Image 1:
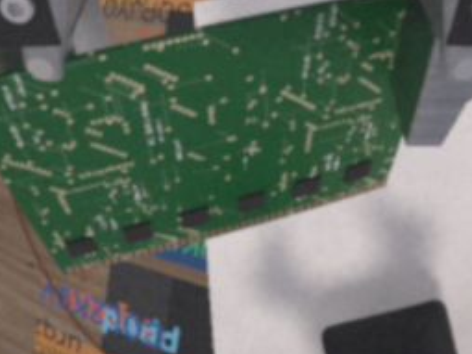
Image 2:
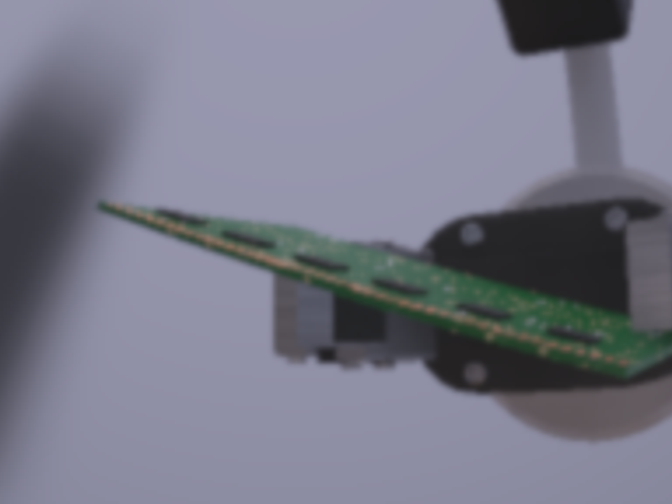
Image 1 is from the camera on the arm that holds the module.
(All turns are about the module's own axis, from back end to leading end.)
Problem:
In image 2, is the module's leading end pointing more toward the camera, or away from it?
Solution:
toward

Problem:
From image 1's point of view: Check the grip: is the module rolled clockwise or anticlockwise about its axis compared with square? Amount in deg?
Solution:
anticlockwise, 18°
